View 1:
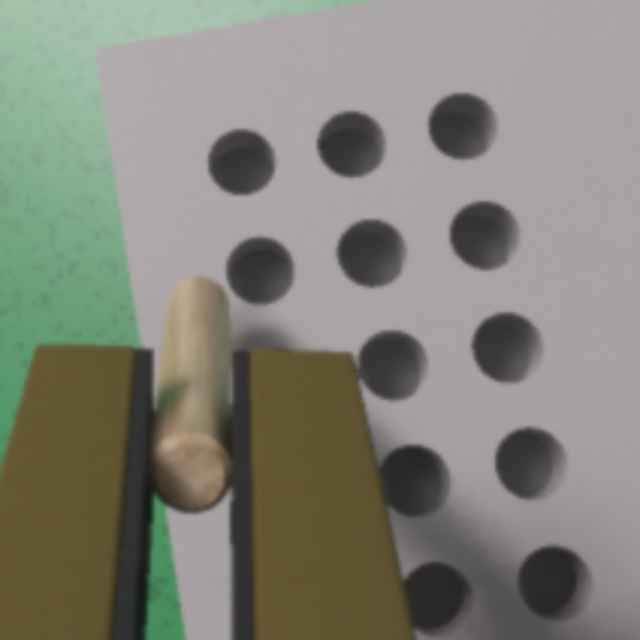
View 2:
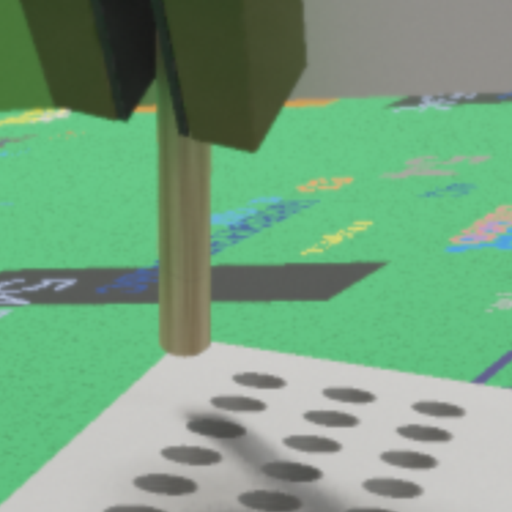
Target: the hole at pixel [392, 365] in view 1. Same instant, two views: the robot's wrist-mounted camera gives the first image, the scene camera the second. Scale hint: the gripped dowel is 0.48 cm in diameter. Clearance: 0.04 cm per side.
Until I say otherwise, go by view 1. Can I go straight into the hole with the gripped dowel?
Not yet. Swing the gripped dowel's back end 20 deg toward the top of the picture, pivoting on its tip. Shift the gripped dowel 0.015 m right and 0.004 m toward the bottom of the picture. Then slide it straight in.

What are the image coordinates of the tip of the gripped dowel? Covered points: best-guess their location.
(198, 305)

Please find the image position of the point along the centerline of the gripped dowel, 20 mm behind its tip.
(194, 381)

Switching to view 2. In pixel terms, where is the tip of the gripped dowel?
(185, 346)

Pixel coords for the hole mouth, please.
(312, 444)

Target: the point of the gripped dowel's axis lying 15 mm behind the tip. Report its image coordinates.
(184, 209)

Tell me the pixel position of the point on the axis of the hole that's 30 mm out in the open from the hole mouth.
(352, 122)

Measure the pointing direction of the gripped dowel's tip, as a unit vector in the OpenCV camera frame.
[-0.08, 0.86, 0.51]

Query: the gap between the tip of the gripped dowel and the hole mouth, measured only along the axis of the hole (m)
0.005 m

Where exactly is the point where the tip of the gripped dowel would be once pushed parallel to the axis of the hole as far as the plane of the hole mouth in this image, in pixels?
(179, 401)

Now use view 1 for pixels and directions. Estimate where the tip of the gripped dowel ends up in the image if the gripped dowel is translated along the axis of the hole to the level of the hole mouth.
(201, 311)

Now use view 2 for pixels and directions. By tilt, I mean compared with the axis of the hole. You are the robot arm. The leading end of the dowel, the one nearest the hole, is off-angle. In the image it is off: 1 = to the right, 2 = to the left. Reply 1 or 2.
1

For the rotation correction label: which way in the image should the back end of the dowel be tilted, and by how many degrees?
Right, 5°
